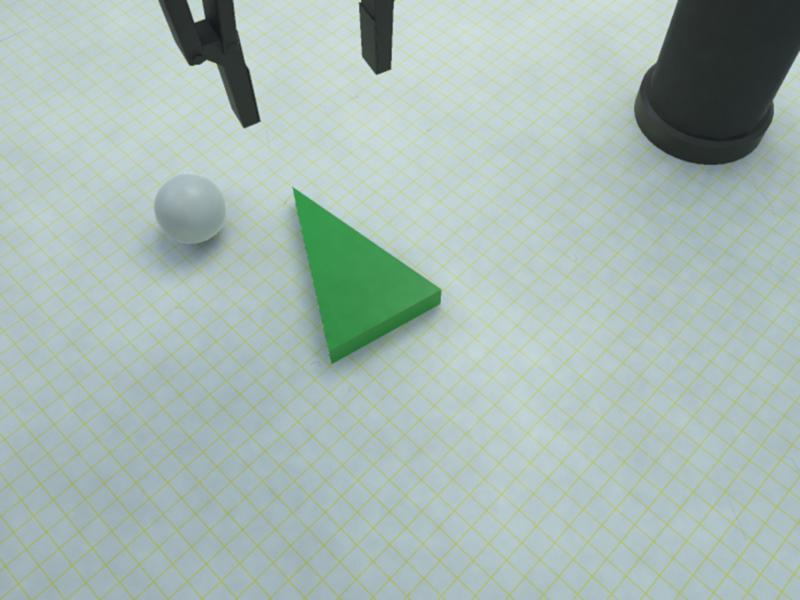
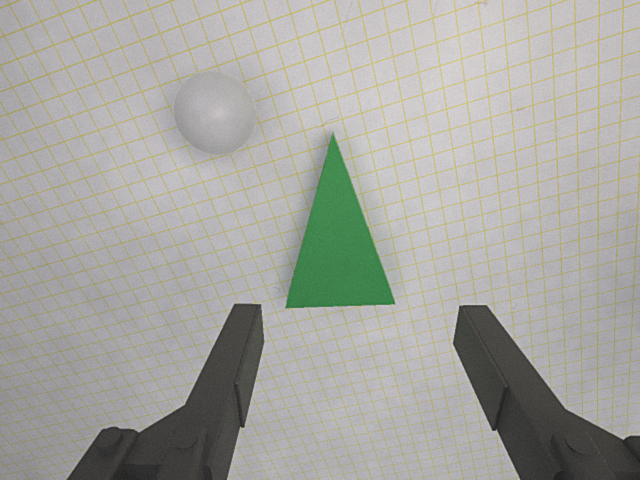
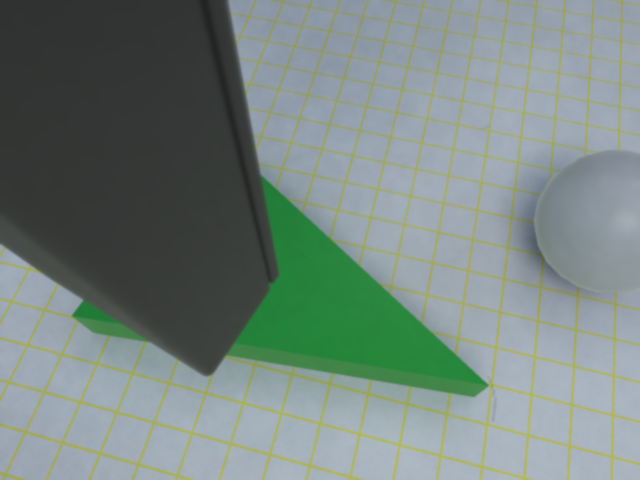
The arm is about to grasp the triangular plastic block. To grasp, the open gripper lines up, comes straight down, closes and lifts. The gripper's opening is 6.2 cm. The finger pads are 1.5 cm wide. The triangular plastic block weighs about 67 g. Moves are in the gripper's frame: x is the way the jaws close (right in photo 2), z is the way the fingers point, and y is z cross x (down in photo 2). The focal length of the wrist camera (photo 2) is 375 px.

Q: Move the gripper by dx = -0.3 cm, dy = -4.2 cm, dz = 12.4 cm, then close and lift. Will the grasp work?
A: Yes

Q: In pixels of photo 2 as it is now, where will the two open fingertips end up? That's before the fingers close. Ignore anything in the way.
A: (286, 132) and (393, 131)
